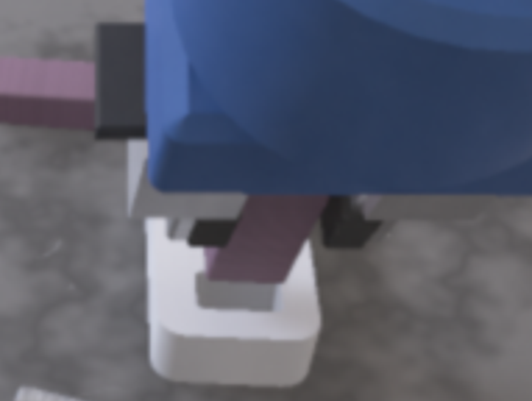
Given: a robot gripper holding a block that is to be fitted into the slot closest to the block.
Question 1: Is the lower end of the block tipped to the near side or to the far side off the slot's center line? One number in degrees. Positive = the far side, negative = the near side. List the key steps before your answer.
Lower end at [244, 262]
20 mm back along its center line: [264, 217]
If it were straight, that would be at [256, 200]
The difference has a component of 12.5 px to the near side
At about 2.76 px/mm, that's 12.5 / 2.76 = 4.5 mm
Its tail end leans asin(4.5 / 20) = 13° that way, so its lower end points to the far side
So: 13
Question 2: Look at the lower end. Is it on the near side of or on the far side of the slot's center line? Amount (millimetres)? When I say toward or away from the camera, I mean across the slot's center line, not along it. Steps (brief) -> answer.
Lower end at [244, 262], slot at [238, 291]
Gap along the axis ≈ 9.2 mm
Pushed straight in, it lands at [238, 288]
Its miss has a component of 2.9 px to the far side
Scale that way ≈ 2.73 px/mm
Offset = 2.9 / 2.73 = 1.1 mm
So: 1.1 mm to the far side
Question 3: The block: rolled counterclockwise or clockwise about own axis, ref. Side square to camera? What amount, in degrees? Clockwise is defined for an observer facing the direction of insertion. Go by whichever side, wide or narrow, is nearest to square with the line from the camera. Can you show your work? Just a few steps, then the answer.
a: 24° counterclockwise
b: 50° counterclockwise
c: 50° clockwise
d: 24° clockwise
Across its lower end, its midline runs from [204, 259] to [284, 264]
Square to the camera, that would run from [206, 246] to [282, 277]
So it's rolled about 24° counterclockwise
So: a
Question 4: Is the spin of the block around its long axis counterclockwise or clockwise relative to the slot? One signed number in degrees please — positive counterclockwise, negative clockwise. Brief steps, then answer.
Across its lower end, its midline runs from [204, 259] to [284, 264]
Matched to the slot, that would run from [204, 258] to [284, 265]
So it's rolled about 2° counterclockwise
So: 2
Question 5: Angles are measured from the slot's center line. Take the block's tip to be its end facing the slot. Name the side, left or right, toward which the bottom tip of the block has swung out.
left
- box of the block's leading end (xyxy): [202, 239, 286, 285]
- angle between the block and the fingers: 14°
